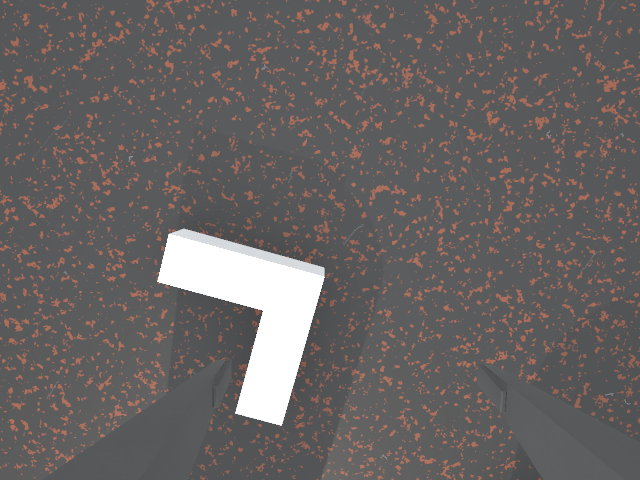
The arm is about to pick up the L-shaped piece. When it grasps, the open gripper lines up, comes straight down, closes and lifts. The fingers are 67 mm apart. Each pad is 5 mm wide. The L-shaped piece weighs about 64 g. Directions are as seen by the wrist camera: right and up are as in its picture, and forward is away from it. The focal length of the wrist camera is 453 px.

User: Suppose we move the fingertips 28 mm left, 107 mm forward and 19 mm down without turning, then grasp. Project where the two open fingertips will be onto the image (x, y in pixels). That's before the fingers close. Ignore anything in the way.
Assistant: (217, 345) and (349, 348)

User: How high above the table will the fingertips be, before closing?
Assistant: 11 mm

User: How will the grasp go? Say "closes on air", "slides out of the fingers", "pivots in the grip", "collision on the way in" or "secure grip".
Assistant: secure grip
